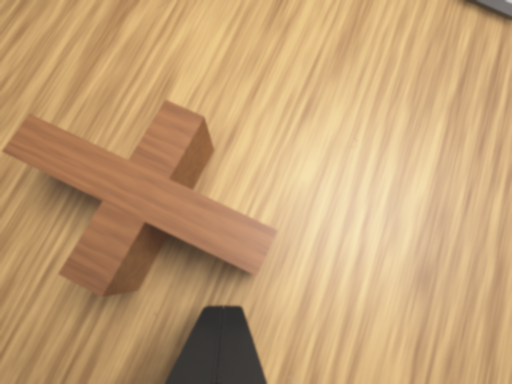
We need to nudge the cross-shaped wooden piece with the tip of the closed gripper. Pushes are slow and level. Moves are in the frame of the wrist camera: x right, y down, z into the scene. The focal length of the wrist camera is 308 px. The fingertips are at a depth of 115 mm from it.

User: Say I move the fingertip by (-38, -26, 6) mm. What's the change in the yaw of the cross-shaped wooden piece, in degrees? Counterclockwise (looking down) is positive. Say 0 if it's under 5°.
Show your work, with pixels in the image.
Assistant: The push goes from (223, 309) to (127, 236).
In the image, it goes mostly left.
The center of mass is at (150, 200).
The push's line passes below the center of mass.
Pushing left, below the center of mass, turns it clockwise.
Answer: -20

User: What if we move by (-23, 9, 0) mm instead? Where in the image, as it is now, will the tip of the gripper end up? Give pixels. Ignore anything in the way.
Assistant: (162, 334)

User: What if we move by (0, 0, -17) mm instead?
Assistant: (217, 329)
